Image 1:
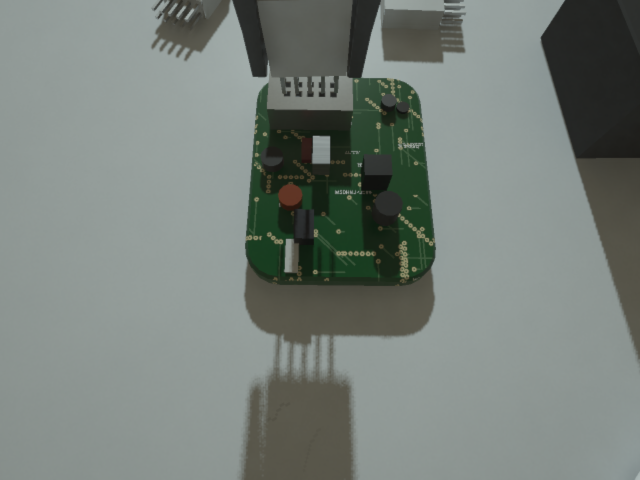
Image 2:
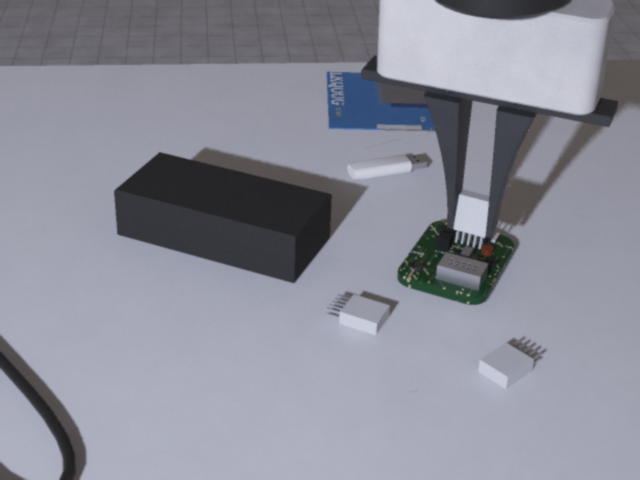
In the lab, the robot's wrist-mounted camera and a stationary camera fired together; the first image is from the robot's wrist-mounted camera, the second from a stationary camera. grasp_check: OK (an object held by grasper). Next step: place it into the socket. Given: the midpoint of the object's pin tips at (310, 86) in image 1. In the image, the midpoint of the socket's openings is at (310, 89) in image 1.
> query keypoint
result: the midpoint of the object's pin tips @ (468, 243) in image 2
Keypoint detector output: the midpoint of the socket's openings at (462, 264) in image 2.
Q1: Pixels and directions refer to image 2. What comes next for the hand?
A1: Tilt the object's back end 3° left and 5° toward the camera, pivoting on its tip. Move the object 1.7 mm left and 7.4 mm toward the camera. Then slide it straight in.
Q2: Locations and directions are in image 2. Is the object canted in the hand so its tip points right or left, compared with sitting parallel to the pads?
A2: Left
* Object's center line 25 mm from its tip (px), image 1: (305, 7)
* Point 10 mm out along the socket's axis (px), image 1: (310, 63)
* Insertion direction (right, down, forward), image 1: [-0.01, 0.35, 0.94]
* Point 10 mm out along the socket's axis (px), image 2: (464, 249)
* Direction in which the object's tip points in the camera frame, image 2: [-0.09, 0.87, 0.48]
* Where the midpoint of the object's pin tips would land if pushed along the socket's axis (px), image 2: (466, 257)
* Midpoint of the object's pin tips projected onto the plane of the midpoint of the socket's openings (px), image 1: (310, 109)
